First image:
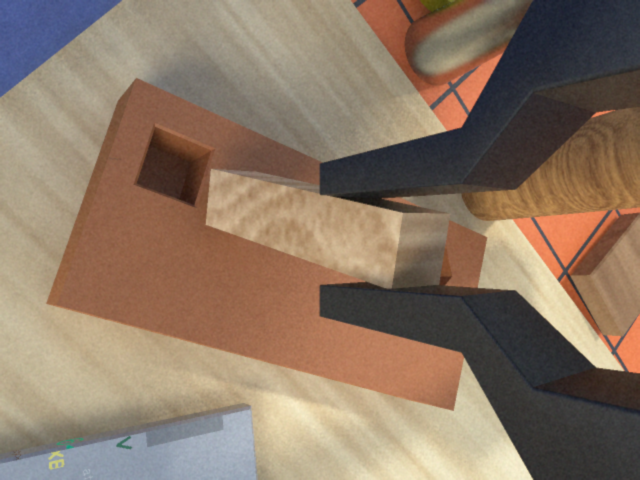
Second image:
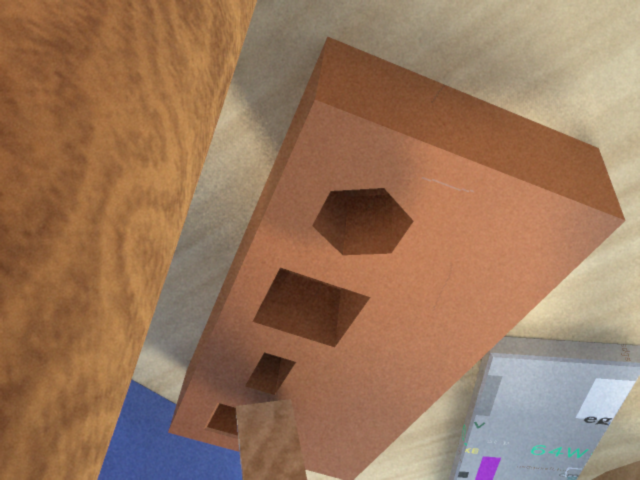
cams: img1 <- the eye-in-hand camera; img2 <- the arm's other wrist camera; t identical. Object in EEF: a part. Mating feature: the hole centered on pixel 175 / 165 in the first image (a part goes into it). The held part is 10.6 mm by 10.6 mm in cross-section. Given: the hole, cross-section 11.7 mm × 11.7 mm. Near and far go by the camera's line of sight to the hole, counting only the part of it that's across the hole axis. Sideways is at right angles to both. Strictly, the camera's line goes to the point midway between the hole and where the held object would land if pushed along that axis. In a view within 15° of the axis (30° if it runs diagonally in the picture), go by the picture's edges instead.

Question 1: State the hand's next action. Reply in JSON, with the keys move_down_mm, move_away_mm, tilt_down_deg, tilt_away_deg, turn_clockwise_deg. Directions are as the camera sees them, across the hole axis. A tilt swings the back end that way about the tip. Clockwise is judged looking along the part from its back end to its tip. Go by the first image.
{"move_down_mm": -9.9, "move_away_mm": -5.9, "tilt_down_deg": -20, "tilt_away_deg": -5, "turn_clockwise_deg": 19}
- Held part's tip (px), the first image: (231, 197)
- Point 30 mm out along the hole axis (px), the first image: (235, 130)
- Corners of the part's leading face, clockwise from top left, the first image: (210, 168), (256, 171), (251, 224), (205, 224)
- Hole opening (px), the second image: (239, 424)
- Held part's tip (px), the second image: (264, 421)
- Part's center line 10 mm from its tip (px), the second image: (270, 463)
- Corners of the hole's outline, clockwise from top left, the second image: (219, 404), (273, 419), (257, 443), (206, 429)
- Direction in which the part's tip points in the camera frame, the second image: [-0.19, -0.53, 0.83]
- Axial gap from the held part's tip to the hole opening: 4 mm
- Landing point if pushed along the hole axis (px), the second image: (267, 404)
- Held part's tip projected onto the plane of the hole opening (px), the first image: (224, 200)
